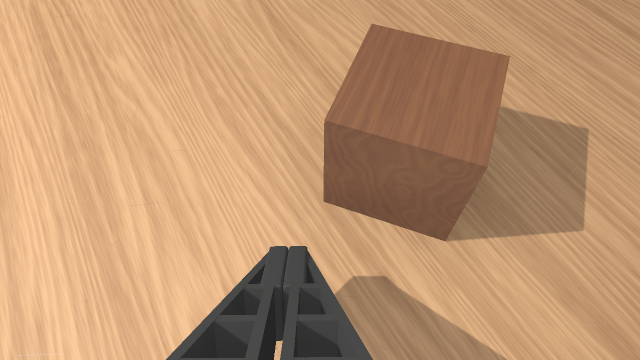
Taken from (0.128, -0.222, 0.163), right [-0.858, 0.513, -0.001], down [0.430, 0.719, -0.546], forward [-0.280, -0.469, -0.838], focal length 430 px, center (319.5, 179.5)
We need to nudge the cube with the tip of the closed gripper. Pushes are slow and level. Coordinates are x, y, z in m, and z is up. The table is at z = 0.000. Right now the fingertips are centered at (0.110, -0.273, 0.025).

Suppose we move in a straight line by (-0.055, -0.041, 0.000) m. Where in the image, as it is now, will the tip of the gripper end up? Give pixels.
(358, 125)

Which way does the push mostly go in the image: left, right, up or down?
up

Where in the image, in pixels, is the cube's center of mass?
(409, 134)

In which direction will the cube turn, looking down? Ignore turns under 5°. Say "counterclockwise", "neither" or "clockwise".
clockwise
